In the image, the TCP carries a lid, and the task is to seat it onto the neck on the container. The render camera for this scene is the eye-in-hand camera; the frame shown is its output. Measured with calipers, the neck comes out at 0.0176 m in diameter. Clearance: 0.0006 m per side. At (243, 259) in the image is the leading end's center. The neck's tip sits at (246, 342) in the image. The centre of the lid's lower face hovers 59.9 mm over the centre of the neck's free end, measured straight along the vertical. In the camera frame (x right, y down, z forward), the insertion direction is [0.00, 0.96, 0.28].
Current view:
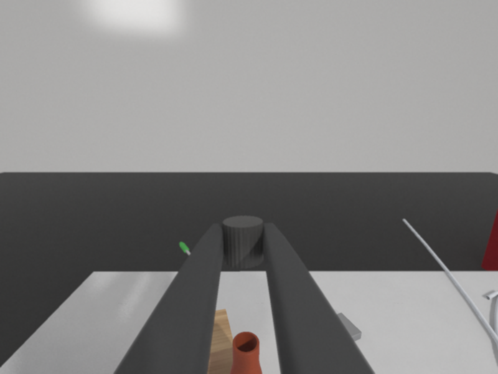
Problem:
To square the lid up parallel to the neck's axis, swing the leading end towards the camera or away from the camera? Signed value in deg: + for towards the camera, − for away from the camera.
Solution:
-7
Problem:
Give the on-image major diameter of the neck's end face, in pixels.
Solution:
27 px
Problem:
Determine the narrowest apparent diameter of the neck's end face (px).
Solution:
23 px
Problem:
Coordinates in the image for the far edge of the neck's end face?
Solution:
(245, 331)
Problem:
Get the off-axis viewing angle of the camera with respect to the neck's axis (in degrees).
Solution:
43°
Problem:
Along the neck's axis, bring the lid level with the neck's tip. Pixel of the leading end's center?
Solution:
(244, 340)
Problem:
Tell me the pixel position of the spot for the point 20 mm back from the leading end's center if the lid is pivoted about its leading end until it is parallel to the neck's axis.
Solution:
(243, 227)
